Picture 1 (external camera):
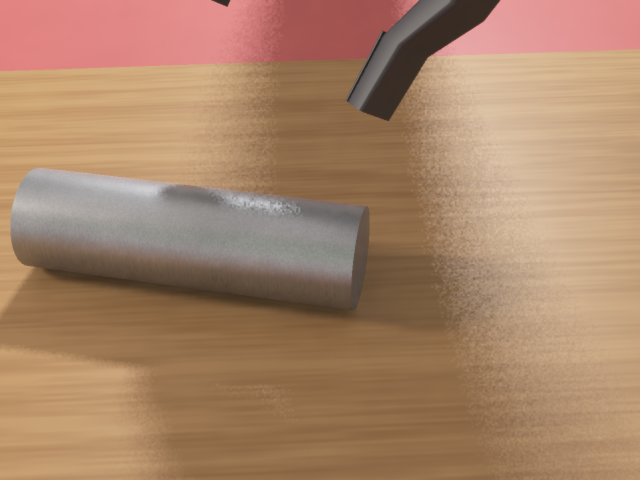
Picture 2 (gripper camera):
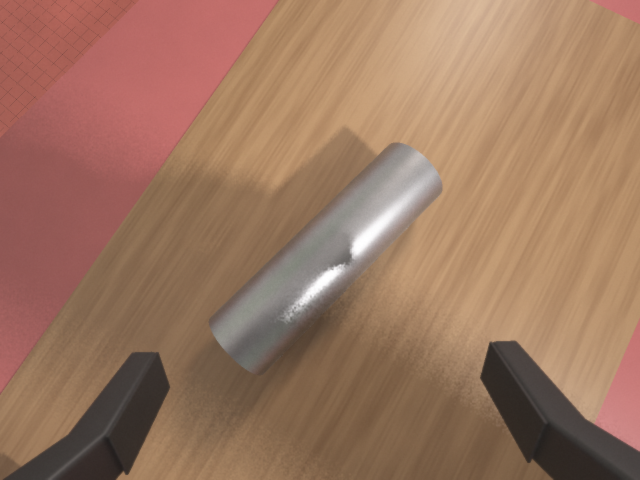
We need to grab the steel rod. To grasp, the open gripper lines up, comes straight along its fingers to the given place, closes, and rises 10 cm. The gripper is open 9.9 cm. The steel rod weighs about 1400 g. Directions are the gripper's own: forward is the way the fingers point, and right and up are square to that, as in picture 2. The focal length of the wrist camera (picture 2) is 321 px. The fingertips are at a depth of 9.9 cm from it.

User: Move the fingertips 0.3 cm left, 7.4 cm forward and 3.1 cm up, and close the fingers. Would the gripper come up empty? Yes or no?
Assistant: Yes

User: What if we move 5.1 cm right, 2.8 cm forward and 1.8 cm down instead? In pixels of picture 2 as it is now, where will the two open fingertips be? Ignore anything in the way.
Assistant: (328, 343) and (568, 336)

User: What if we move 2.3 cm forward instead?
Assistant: (191, 320) and (455, 312)

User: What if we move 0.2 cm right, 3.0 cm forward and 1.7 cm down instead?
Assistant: (209, 341) and (447, 334)

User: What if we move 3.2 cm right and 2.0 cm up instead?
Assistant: (260, 315) and (610, 305)

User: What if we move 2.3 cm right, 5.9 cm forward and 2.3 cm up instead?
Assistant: (261, 225) and (483, 218)

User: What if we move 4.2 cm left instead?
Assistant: (30, 374) and (349, 364)

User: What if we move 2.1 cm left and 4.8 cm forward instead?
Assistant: (162, 285) and (385, 278)

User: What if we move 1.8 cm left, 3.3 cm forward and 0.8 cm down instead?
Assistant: (159, 321) and (399, 314)
